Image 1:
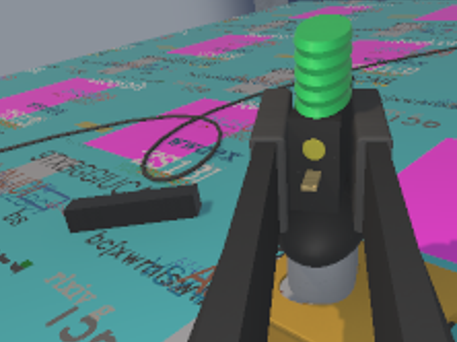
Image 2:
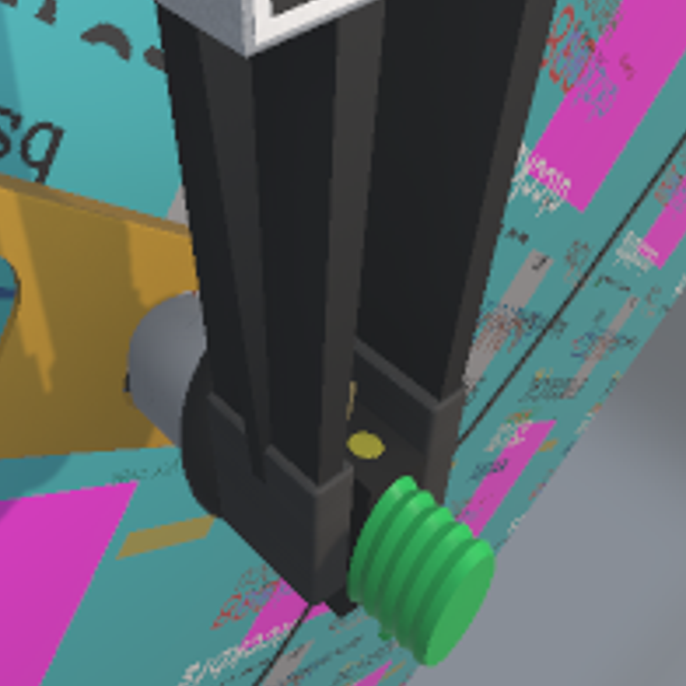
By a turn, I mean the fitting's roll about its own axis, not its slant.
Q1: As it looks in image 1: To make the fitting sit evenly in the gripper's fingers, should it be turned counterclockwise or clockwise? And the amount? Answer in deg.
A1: Counterclockwise, 8 degrees
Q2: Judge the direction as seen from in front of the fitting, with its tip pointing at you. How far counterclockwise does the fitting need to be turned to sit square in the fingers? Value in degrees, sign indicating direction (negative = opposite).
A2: -8
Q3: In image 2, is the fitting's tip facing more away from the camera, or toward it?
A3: Away
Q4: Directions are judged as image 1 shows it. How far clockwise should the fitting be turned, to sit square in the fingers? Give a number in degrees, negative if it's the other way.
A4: -8
